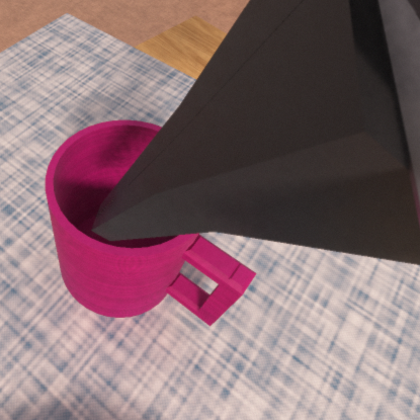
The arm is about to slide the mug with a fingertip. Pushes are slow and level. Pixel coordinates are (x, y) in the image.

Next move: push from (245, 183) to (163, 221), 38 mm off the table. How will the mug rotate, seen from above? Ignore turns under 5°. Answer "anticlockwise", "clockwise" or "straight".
straight
